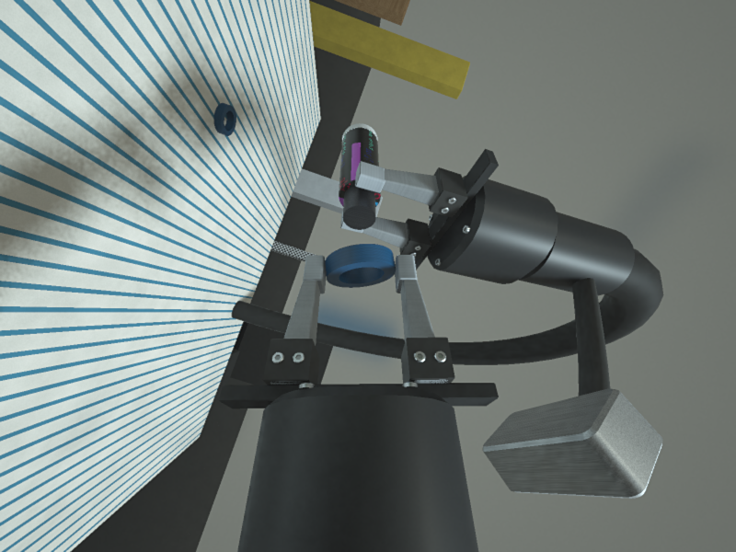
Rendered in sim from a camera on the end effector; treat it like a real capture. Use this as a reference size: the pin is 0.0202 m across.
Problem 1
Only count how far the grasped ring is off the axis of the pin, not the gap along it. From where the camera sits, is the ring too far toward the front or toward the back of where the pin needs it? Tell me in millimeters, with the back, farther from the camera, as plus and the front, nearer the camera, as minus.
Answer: -1.7 mm
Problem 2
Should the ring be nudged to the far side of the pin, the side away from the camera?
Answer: Yes
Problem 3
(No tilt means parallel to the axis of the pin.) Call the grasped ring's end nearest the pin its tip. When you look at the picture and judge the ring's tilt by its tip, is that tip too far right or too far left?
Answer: The tip is too far left.
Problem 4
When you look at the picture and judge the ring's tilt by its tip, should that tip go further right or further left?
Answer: The tip should go further right.
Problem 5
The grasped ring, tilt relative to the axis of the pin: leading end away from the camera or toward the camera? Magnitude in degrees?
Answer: toward, 14°
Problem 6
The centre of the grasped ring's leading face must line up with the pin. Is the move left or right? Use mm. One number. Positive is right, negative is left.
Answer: -0.1
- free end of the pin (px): [359, 218]
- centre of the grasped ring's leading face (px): [359, 259]
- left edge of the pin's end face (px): [342, 218]
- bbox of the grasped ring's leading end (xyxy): [325, 243, 392, 272]
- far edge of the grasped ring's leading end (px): [358, 271]
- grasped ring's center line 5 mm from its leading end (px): [360, 267]
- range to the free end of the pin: 18.0 cm
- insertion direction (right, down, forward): [-0.01, -0.82, 0.57]
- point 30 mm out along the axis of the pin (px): [359, 256]
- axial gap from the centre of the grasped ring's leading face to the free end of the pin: 33.0 mm
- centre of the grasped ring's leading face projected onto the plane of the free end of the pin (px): [359, 216]
